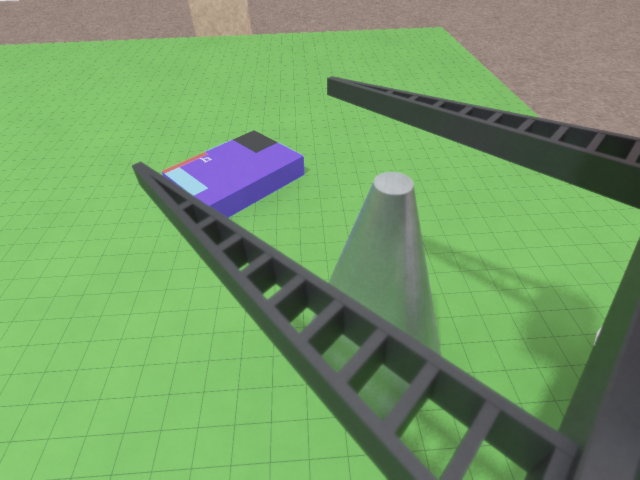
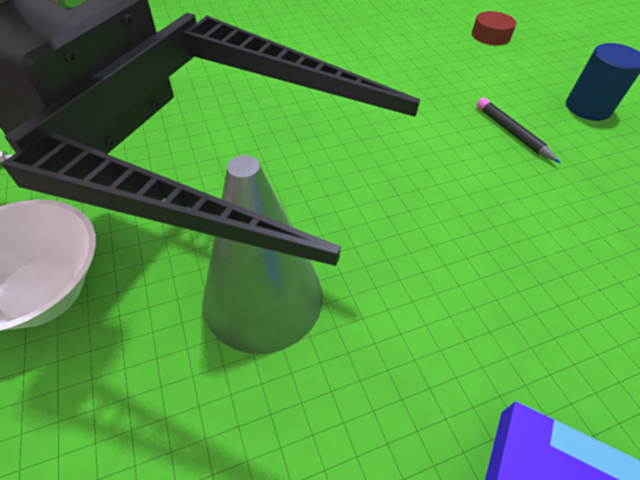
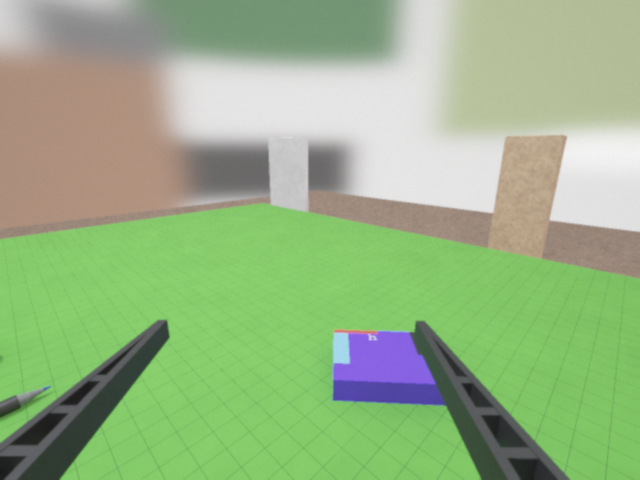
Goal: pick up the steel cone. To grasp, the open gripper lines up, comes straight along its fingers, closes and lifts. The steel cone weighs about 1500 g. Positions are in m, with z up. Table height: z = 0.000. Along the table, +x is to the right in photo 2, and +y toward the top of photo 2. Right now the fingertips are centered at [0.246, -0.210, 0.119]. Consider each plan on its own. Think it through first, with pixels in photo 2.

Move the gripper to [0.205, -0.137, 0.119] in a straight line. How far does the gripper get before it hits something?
Path of the gripper's tip: [384, 170] to [286, 67]
Height above the table: 0.119 m to 0.119 m
Nothing is in the way.
Answer: All the way

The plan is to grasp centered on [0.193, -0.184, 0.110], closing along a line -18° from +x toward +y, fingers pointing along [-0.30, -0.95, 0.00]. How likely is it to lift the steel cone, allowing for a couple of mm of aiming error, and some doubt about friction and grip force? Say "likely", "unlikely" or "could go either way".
Open fingertips: [166, 119] and [352, 163]
Their height above the table: 0.110 m
Way in: clear.
Between the pads: nothing. They close 0.008 m short of it.
Answer: unlikely
